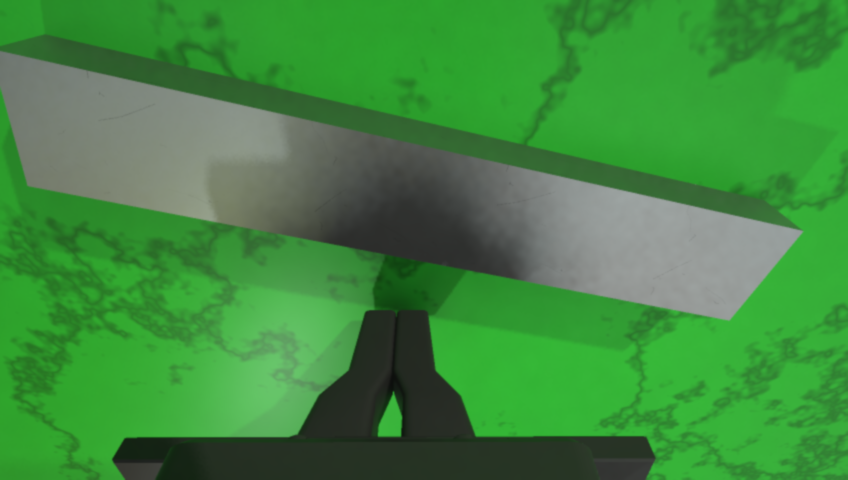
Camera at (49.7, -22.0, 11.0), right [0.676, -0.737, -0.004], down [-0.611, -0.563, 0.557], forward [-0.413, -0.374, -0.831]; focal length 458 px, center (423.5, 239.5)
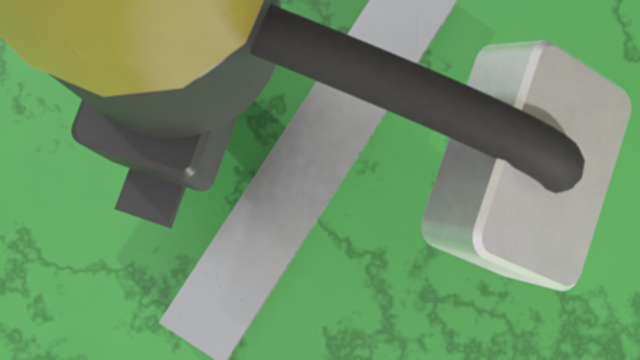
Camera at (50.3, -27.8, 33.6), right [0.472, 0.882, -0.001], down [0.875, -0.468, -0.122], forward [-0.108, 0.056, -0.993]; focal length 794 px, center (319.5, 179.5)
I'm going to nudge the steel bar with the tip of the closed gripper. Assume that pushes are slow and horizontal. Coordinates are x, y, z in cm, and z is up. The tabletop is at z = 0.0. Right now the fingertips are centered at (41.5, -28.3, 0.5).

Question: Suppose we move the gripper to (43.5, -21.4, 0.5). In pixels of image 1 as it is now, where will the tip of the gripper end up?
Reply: (235, 142)

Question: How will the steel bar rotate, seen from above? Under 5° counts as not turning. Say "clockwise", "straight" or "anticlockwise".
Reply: clockwise

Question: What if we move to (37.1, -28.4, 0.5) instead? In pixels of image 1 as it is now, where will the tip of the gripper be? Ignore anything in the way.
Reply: (319, 394)

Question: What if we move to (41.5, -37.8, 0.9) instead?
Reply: (583, 454)
